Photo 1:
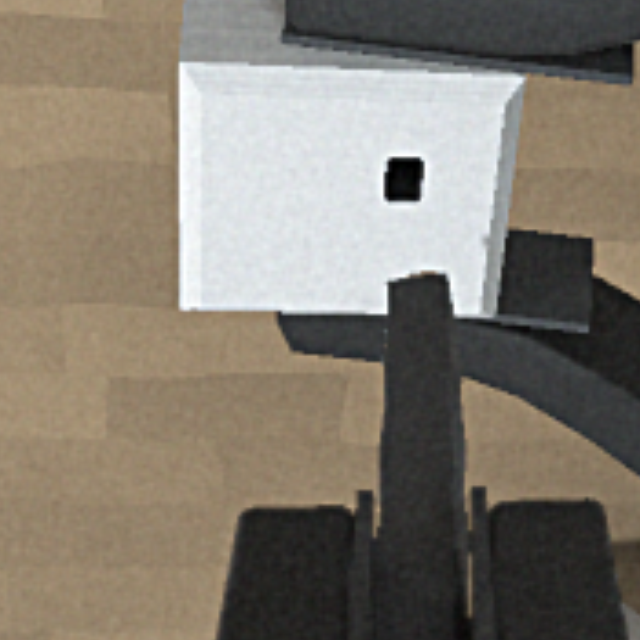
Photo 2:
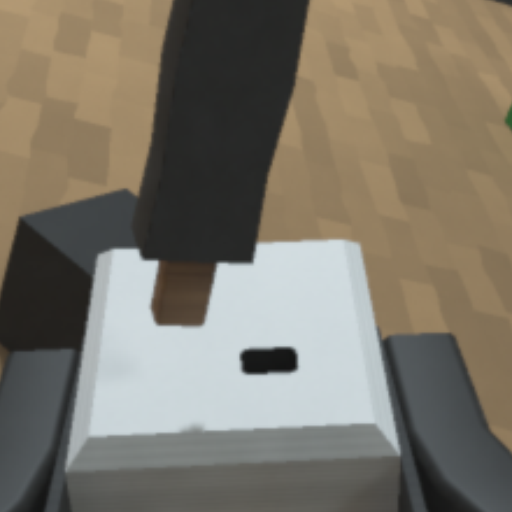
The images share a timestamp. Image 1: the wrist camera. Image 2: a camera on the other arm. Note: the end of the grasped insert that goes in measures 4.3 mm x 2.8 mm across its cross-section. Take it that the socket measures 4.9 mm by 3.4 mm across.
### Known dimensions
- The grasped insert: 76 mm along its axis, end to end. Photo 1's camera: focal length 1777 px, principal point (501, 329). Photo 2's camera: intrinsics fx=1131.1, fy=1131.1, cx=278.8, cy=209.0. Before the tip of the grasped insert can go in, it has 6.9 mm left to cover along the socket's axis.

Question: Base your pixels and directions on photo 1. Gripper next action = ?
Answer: Tilt the grasped insert's back end 2.5° right and 13.9° to the far side, pivoting on its tip. Roll it 12.7° clockwise, as seen from its back end. Move the grasped insert 0.8 mm left and 7.8 mm to the near side. Then guide it straight in.
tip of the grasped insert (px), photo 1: (424, 291)
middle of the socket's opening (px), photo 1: (403, 180)
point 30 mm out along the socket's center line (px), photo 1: (425, 390)
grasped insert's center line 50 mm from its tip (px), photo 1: (425, 592)
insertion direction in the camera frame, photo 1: [-0.10, -0.62, 0.78]
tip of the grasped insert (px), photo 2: (177, 317)
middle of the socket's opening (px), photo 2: (269, 360)
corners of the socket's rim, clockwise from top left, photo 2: (240, 349), (295, 346), (298, 372), (241, 374)
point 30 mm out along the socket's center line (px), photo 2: (259, 47)
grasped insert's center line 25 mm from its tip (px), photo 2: (234, 34)
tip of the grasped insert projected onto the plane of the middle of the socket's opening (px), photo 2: (182, 380)
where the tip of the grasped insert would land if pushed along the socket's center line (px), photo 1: (420, 248)
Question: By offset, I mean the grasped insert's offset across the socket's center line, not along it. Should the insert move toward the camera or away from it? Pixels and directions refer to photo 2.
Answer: away
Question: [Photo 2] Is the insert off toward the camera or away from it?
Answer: toward
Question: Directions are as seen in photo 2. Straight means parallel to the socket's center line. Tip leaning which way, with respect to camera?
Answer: Toward the camera.
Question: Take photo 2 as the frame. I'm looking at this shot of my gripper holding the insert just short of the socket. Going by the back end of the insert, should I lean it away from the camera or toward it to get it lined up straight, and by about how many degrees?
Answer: Toward the camera, 4.4°
